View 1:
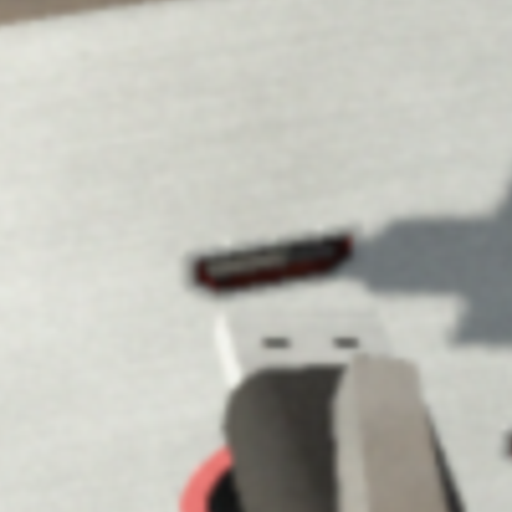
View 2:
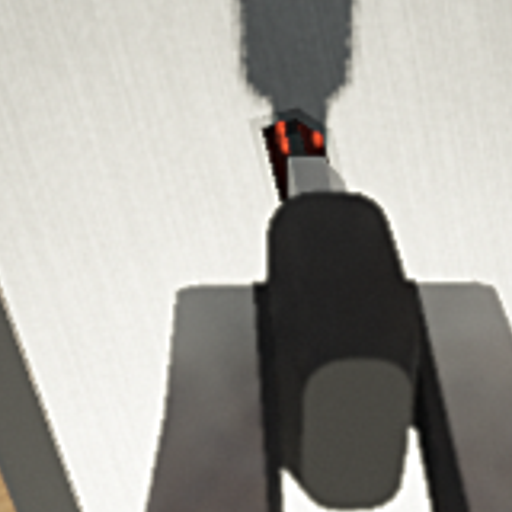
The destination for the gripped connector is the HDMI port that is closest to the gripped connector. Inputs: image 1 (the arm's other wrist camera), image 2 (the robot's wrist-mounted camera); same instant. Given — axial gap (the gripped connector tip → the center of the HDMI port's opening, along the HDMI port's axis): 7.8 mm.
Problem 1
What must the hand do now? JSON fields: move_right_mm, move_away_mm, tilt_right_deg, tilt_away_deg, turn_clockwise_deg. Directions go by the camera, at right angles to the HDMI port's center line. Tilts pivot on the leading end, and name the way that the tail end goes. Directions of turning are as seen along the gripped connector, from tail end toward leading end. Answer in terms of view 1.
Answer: {"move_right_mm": 0.1, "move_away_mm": 0.0, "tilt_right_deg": 0, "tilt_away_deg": 0, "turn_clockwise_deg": -14}
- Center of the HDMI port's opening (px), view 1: [273, 265]
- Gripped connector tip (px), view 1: [293, 326]
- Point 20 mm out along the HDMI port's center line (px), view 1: [329, 430]
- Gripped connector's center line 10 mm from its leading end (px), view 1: [321, 411]
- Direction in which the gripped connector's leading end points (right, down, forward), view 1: [-0.25, -0.74, 0.62]
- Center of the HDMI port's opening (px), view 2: [307, 195]
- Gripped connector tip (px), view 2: [315, 234]
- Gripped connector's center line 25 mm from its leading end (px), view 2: [348, 400]
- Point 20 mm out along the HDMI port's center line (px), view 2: [328, 305]
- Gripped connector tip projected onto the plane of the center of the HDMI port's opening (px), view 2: [307, 195]
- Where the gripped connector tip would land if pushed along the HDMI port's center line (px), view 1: [273, 265]

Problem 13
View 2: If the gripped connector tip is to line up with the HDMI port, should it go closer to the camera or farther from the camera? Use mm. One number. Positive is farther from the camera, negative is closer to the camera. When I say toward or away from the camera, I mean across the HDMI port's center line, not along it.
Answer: -0.1
